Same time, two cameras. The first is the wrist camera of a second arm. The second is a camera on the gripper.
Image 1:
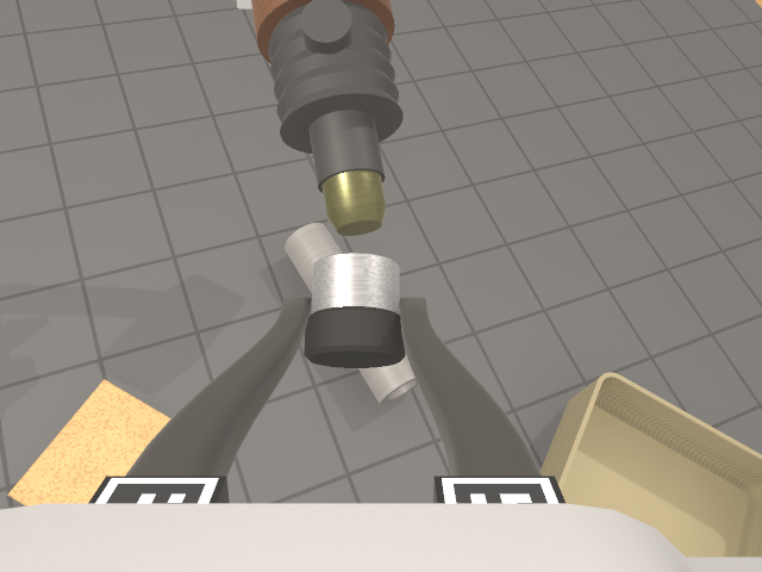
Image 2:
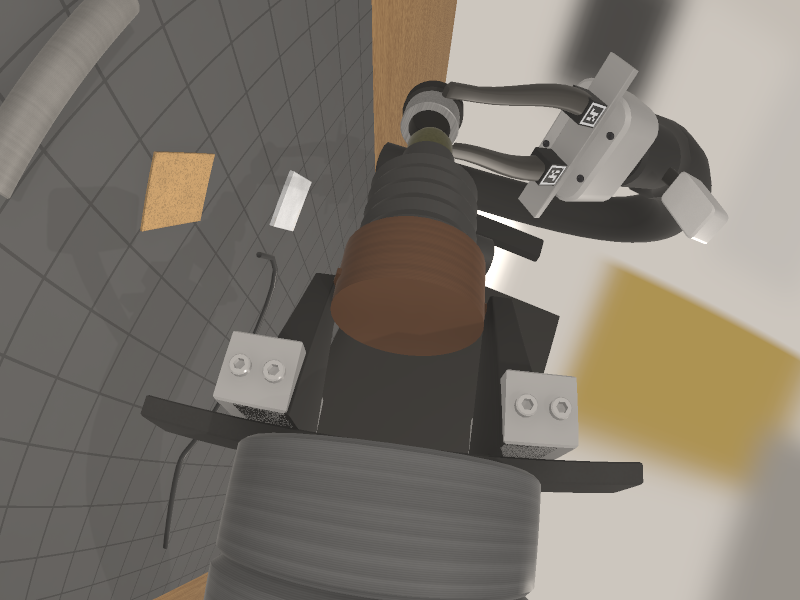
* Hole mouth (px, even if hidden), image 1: [356, 267]
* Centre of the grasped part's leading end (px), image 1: [359, 228]
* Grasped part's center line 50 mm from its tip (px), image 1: [333, 74]
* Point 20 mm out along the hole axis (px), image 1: [356, 203]
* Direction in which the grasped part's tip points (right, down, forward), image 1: [0.17, 0.96, -0.22]
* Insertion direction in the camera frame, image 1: [0.00, 0.95, -0.30]
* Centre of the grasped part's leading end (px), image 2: [431, 140]
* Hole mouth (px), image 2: [429, 129]
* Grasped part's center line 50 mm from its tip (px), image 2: [418, 232]
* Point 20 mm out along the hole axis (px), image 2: [424, 150]
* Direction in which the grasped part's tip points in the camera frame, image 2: [0.13, -0.84, 0.53]
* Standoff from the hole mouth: 11 mm
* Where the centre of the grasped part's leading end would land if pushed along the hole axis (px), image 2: [433, 128]
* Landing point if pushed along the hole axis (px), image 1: [359, 265]
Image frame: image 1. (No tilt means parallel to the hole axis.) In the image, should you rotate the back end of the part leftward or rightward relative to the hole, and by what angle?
Rightward, 9.9°
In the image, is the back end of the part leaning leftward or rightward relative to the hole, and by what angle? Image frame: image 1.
Leftward, 9.9°
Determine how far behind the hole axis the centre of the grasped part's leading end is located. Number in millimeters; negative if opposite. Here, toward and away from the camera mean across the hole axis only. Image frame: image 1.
-2
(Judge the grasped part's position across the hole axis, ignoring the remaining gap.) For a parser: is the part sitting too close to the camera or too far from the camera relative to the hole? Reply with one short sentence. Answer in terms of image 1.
It is too close to the camera.
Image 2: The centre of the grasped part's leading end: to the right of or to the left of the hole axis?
Right
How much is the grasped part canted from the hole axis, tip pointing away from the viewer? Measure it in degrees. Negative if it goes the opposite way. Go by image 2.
-10.4
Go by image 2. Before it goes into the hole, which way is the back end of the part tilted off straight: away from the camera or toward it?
The back end is tilted 10.4° away from the camera.
